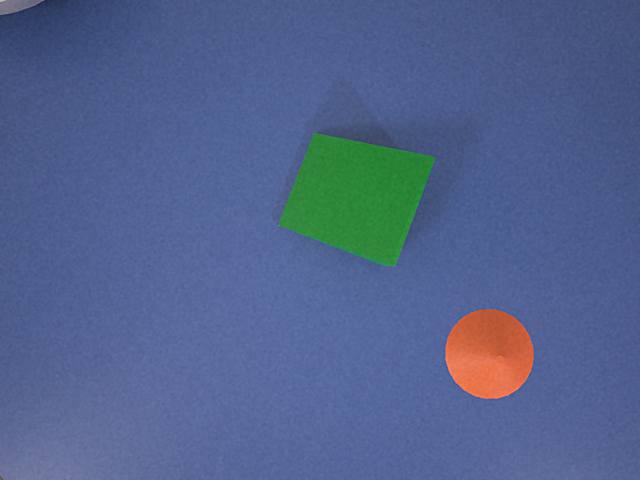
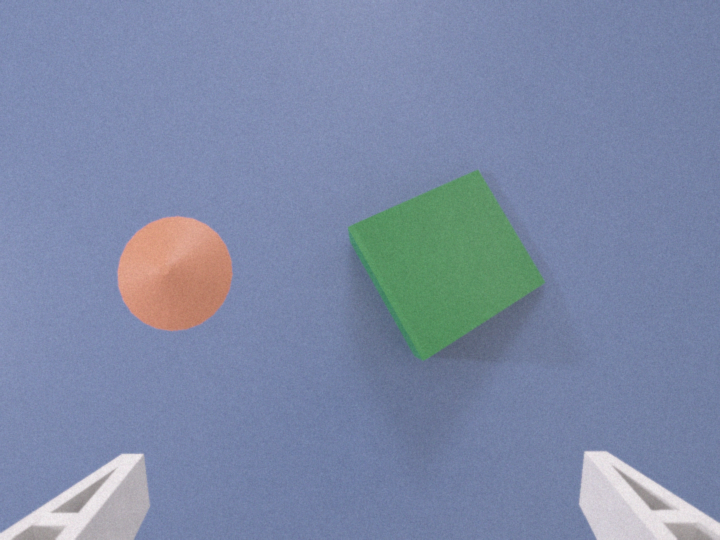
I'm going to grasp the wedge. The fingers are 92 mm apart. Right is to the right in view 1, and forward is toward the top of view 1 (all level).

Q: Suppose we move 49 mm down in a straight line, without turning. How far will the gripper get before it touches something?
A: All the way
